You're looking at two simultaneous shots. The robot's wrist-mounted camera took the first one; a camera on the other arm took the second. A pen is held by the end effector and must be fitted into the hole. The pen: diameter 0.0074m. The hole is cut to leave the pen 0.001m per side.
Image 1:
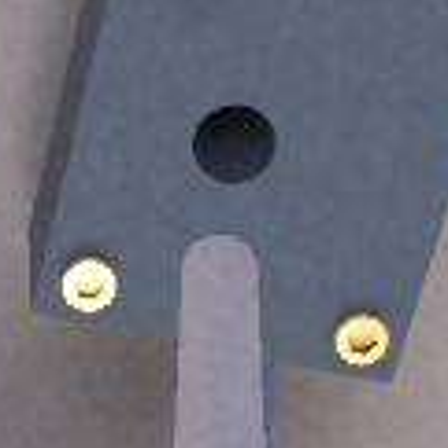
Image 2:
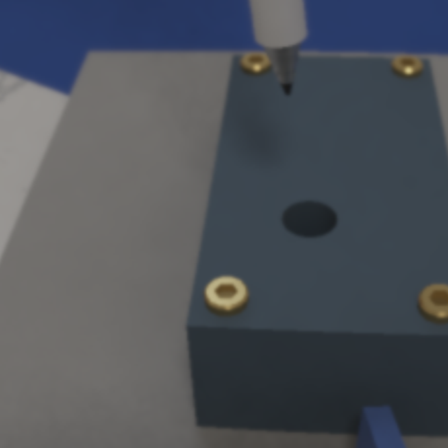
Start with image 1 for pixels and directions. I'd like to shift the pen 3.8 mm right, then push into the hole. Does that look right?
Not yet. Tilt the pen's back end 4° right and 3° to the far side, pivoting on its leading end. Then make that move, and slide it straight in.
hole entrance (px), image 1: (234, 144)
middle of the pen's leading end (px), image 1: (219, 235)
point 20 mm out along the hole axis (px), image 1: (251, 209)
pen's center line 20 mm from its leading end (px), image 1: (219, 307)
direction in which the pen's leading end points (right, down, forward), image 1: [0.00, -0.41, 0.91]
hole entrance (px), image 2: (309, 218)
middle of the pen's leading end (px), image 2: (288, 94)
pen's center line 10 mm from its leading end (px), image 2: (280, 34)
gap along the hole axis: 25.4 mm
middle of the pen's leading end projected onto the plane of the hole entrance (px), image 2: (288, 224)
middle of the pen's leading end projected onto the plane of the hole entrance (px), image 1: (200, 150)
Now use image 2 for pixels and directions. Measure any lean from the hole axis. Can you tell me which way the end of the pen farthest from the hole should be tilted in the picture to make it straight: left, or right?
Right
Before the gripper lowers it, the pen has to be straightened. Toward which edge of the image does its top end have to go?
Right
